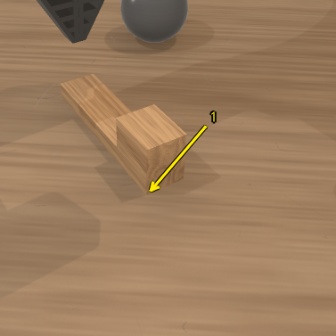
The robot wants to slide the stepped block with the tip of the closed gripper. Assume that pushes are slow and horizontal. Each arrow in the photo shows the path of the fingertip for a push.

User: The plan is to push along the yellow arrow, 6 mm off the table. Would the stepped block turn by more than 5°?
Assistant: Yes.
